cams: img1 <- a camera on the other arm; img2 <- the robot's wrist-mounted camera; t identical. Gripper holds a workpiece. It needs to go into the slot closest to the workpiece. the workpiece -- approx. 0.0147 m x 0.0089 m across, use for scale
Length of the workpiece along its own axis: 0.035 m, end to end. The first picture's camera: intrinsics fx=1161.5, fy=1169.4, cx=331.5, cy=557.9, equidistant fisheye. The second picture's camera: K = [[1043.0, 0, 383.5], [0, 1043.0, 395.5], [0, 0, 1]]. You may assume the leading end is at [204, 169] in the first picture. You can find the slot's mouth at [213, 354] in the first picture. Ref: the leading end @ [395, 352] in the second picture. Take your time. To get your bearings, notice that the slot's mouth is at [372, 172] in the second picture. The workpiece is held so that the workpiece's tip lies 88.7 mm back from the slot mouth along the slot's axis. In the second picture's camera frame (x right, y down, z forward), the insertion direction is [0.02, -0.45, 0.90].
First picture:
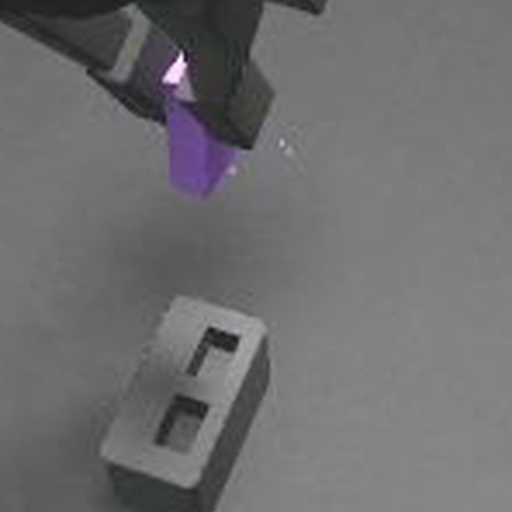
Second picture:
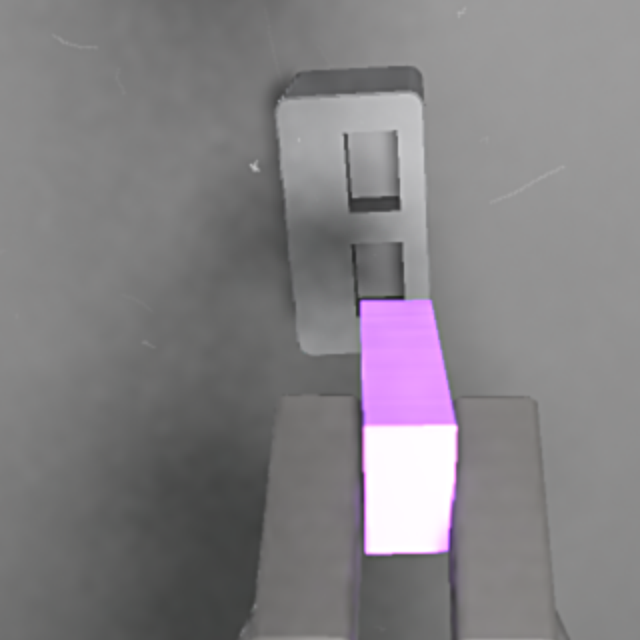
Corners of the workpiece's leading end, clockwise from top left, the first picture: [202, 141], [234, 152], [206, 197], [174, 185]
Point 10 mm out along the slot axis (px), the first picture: [210, 337]
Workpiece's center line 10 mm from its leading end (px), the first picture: [203, 140]
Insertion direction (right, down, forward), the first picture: [-0.01, 0.34, 0.94]
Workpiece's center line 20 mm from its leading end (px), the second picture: [402, 422]
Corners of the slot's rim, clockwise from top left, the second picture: [343, 132], [397, 130], [401, 211], [348, 213]
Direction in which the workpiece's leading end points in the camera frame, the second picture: [-0.03, -0.44, 0.90]
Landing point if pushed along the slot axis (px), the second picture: [401, 177]
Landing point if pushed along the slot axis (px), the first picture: [230, 364]
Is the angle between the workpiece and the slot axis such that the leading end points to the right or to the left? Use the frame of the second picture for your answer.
Left
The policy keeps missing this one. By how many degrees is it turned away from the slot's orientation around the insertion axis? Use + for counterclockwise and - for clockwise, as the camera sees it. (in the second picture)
-3°
